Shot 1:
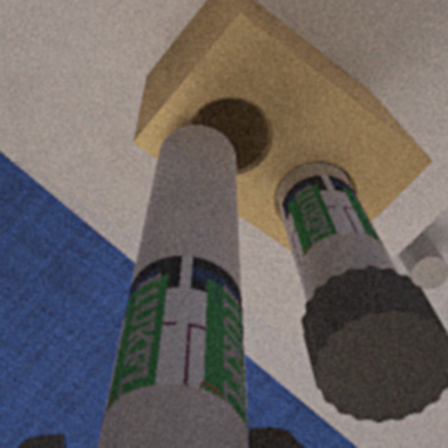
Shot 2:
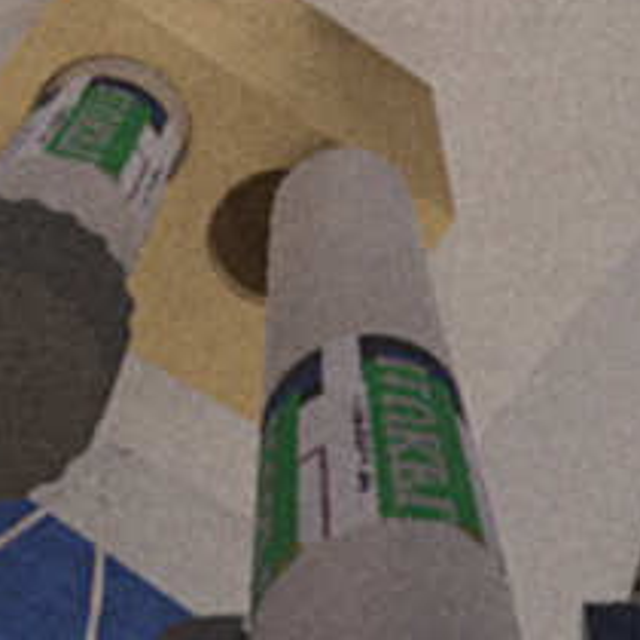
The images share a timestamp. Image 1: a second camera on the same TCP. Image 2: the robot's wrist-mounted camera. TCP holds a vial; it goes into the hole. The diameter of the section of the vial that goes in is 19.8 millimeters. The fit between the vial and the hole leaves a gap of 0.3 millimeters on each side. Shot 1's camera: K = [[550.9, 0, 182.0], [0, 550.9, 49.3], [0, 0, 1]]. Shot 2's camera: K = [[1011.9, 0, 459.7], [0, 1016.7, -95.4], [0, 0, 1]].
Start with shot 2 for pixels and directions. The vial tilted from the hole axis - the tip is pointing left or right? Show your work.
Tip at x=342, y=211
50 mm back along its center line: x=365, y=445
If it were straight, that would be at x=333, y=475
The difference has a component of 29.3 px right
At about 10.62 px/mm, that's 29.3 / 10.62 = 2.8 mm
Its rear end leans asin(2.8 / 50) = 3° that way, so its tip points left
Final answer: left

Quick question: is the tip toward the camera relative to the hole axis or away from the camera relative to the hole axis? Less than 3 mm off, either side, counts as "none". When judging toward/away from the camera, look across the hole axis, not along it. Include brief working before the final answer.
Shot 2: tip at x=342, y=211, hole at x=284, y=239
Shot 1: tip at x=196, y=157, hole at x=229, y=137
Let g be the gap along the axis, d the offset away from shot 2's camera, and s the offset to the right in shot 2
s ≈ 7.8 mm
In shot 2 it looks -4.5 mm out along the axis: 0.5 g + 0.87 d - 0.04 s = -4.5
In shot 1 it looks 3.8 mm out along the axis: 0.44 g - 0.86 d - 0.26 s = 3.8
Solving: g = 1.8 mm, d = -5.9 mm
Final answer: toward
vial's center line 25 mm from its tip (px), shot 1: x=191, y=219
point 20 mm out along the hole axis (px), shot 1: x=236, y=177
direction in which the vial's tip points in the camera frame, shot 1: [0.07, -0.34, 0.94]
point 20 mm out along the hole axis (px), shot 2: x=273, y=323
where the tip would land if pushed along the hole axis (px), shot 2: x=342, y=205
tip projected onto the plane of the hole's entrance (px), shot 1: x=196, y=154
